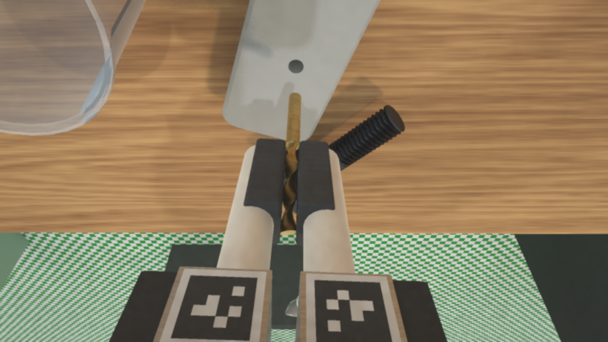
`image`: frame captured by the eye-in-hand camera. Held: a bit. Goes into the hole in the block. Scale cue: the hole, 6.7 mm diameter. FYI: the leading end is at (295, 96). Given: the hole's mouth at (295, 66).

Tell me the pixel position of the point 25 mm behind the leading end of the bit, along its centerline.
(292, 140)

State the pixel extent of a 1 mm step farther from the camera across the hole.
2.0

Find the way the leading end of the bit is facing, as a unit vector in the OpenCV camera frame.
[0.01, -0.74, 0.67]

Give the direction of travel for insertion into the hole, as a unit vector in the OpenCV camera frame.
[0.01, -0.74, 0.68]

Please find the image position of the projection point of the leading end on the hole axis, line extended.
(294, 96)

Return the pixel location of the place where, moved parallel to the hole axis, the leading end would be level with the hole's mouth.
(296, 67)

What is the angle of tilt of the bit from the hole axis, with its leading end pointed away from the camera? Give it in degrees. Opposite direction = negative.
-0.1

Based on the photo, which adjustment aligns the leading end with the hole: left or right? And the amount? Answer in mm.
0.3 mm left

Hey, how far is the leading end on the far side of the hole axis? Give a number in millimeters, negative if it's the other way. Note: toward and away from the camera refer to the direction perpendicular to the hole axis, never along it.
0.4

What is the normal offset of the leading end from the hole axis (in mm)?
0.5
